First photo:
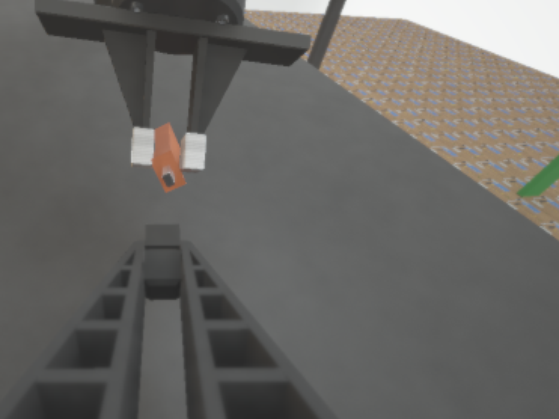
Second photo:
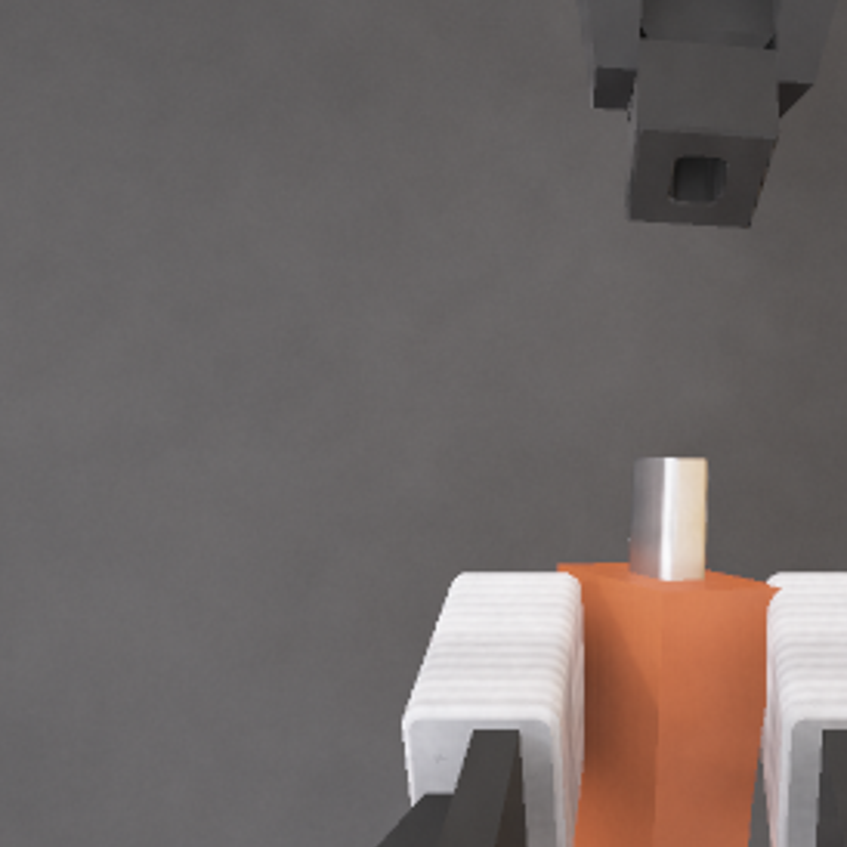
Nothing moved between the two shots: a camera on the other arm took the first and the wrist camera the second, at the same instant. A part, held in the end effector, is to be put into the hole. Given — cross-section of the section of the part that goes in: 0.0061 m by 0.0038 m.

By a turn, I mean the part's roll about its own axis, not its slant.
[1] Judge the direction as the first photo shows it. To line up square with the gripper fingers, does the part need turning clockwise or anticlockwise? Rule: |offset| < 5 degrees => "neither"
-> Clockwise

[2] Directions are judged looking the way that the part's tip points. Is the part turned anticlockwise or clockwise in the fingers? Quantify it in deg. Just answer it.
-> Clockwise, 31.2 degrees

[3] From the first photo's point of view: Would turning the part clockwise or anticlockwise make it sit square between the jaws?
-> Clockwise

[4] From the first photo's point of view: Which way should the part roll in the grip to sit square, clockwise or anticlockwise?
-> Clockwise

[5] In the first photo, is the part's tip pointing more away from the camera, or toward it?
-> Toward
